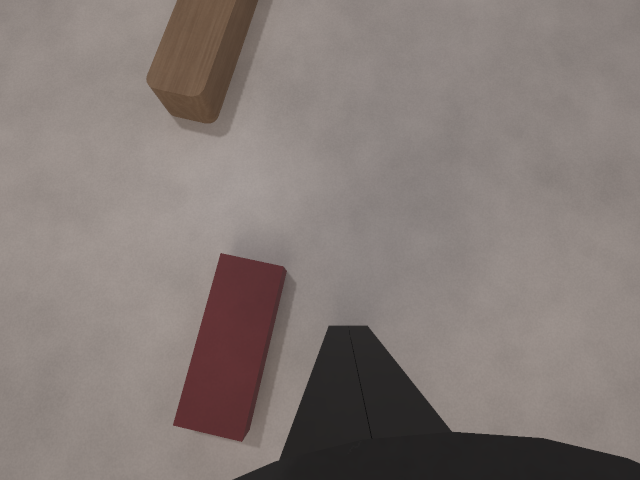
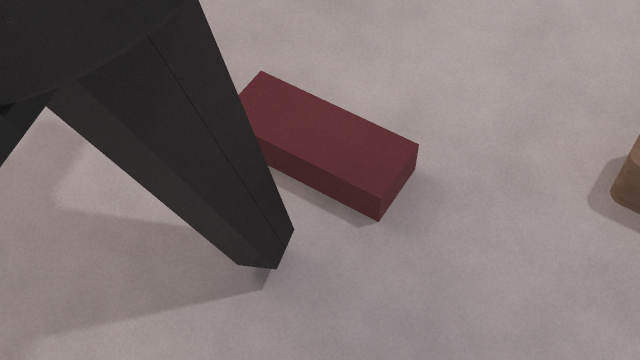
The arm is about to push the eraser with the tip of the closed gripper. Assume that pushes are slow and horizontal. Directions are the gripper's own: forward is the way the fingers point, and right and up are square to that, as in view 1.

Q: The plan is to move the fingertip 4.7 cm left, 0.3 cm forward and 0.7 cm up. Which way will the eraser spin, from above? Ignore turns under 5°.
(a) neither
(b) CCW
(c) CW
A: b

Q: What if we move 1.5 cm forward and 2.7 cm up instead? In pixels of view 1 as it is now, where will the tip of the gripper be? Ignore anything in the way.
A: [344, 262]

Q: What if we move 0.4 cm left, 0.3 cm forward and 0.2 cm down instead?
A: [336, 342]

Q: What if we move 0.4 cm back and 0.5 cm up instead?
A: [348, 334]
